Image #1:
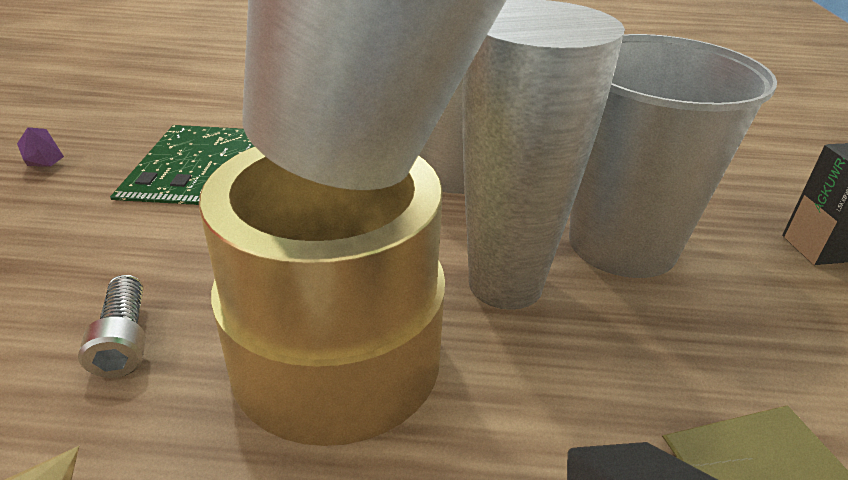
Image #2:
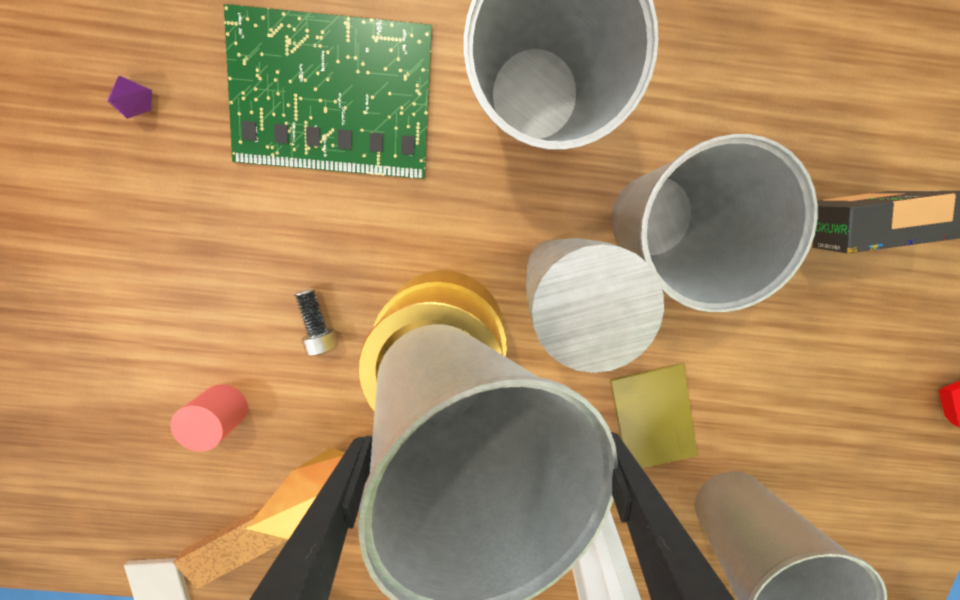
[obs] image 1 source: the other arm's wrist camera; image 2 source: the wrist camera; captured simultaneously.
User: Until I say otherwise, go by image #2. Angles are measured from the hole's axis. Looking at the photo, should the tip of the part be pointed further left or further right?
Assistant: It should be pointed further right.
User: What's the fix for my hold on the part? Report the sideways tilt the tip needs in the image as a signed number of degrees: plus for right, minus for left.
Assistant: 17.5°
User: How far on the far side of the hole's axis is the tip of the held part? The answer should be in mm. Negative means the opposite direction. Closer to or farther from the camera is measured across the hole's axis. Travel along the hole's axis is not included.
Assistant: -3.7
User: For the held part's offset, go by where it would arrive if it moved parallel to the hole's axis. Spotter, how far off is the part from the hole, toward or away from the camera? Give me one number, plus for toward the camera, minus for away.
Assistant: +3.7 mm
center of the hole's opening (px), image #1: (323, 186)
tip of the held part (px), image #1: (330, 137)
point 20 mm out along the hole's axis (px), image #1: (317, 106)
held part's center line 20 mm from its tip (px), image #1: (354, 56)
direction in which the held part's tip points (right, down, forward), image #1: [-0.34, 0.75, 0.57]
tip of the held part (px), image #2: (433, 377)
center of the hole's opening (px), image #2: (431, 373)
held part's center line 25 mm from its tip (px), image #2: (451, 410)
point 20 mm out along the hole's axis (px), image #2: (425, 397)
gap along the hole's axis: 10.9 mm
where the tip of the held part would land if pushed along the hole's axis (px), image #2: (436, 365)
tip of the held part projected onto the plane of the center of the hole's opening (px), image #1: (333, 179)
